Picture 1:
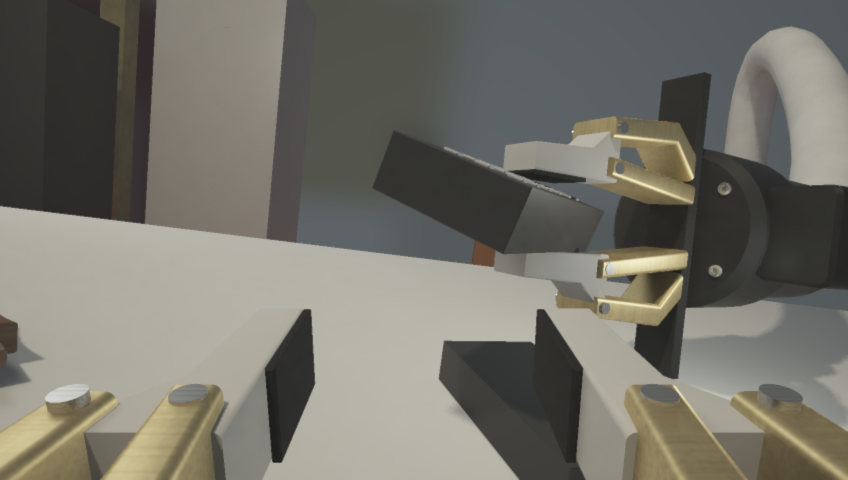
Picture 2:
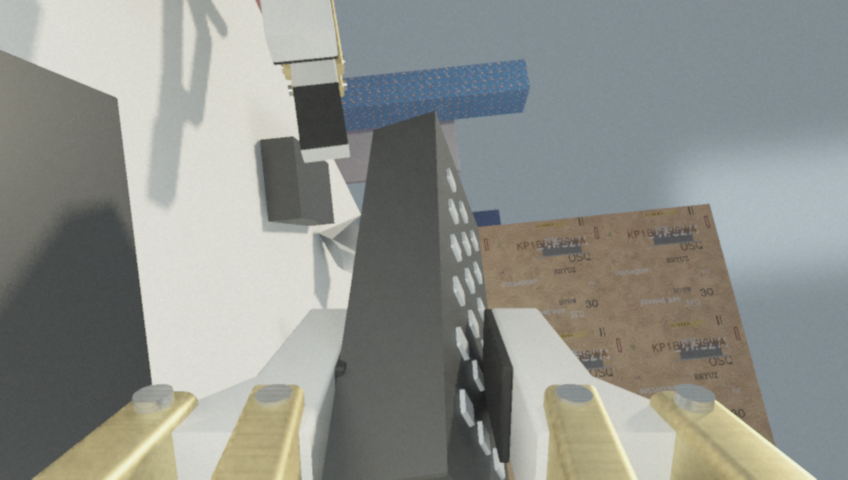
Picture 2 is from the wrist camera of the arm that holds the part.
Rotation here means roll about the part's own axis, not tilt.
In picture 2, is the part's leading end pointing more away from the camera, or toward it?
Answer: Away
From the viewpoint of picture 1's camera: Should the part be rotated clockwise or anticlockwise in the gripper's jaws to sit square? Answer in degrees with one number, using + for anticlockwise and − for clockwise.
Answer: 19.2
